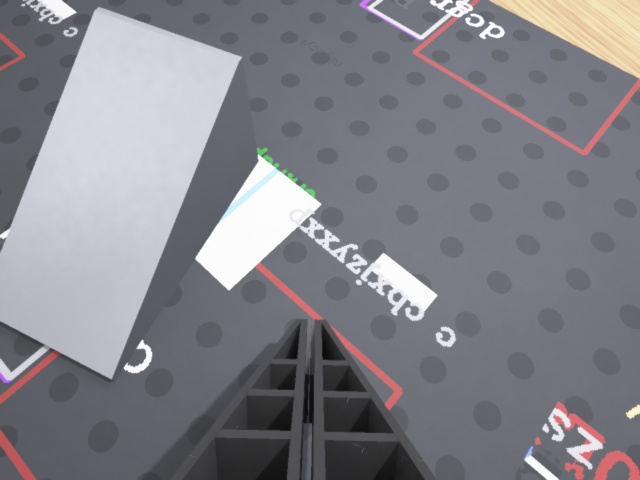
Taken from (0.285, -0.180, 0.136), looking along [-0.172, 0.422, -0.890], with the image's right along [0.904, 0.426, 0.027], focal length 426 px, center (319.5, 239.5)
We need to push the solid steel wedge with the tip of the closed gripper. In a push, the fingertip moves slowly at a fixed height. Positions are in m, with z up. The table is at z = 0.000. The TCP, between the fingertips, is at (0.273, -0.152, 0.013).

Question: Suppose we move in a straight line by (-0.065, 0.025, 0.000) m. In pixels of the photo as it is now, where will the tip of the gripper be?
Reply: (171, 193)

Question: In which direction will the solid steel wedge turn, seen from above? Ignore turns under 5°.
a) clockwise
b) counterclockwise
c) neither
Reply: c

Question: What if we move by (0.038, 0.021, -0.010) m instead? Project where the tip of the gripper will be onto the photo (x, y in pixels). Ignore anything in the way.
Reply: (446, 339)

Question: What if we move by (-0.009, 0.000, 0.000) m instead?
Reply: (283, 328)
